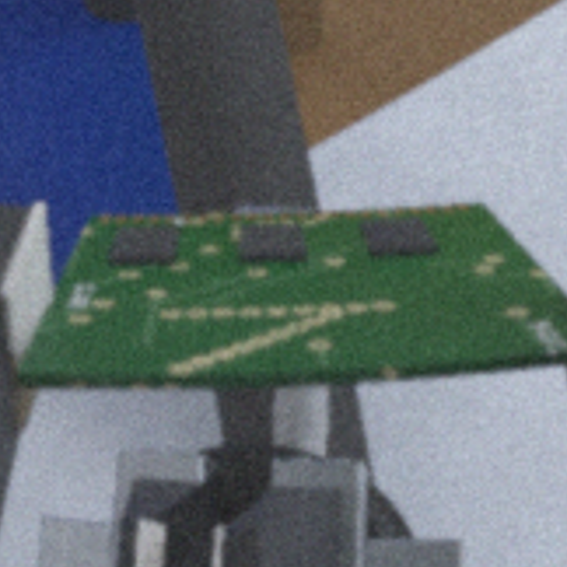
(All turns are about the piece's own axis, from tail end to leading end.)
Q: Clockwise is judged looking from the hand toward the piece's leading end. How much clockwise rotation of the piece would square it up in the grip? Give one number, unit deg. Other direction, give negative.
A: 3.9
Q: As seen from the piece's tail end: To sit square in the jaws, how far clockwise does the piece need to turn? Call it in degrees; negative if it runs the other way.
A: 3.9
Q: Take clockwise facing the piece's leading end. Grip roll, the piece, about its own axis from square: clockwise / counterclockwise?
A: clockwise
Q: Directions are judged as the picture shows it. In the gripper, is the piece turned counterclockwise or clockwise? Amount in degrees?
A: counterclockwise, 3.9°
